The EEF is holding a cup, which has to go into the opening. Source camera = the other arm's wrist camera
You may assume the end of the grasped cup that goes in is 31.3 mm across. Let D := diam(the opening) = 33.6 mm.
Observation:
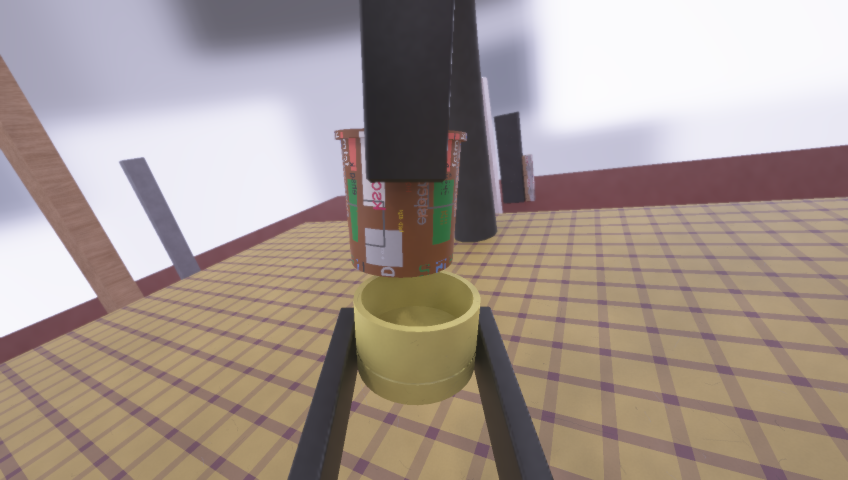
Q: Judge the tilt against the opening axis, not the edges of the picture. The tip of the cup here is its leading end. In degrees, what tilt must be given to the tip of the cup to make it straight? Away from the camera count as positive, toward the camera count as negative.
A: +4°
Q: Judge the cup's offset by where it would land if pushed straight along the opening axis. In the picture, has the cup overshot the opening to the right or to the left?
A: It has overshot to the left.
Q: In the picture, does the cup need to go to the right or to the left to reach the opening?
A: It needs to go to the right.
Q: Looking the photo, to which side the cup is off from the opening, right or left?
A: Left
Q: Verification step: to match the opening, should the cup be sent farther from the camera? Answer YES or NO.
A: NO
